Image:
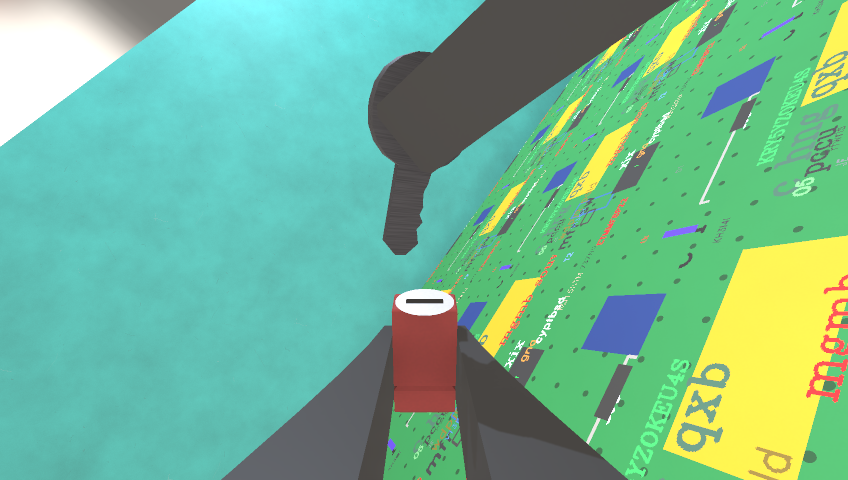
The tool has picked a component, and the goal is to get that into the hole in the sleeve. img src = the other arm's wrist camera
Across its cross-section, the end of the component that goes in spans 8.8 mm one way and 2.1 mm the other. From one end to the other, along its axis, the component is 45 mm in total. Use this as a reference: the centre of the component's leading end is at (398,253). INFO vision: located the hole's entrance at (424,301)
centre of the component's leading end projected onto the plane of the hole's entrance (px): (399,300)
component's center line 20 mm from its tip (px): (413,172)
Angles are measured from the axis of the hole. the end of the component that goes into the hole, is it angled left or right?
left
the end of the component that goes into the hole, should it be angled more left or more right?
right
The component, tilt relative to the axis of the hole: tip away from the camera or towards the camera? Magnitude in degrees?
towards, 1°
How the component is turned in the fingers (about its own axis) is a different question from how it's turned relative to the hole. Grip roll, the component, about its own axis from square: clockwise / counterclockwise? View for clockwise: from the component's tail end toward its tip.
counterclockwise
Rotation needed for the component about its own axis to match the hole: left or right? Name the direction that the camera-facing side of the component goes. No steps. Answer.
left
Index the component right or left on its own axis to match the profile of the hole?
left
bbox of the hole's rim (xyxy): [405, 299, 443, 303]
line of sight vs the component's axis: 71°
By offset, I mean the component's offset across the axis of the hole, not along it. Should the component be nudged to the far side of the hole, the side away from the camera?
No
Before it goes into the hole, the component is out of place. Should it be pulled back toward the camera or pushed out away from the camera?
Pulled back
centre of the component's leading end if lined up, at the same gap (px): (424,254)
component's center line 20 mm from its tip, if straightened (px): (397,171)
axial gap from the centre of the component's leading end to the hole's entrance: 12.6 mm
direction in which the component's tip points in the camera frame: [-0.19, 0.94, 0.28]
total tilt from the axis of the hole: 11°
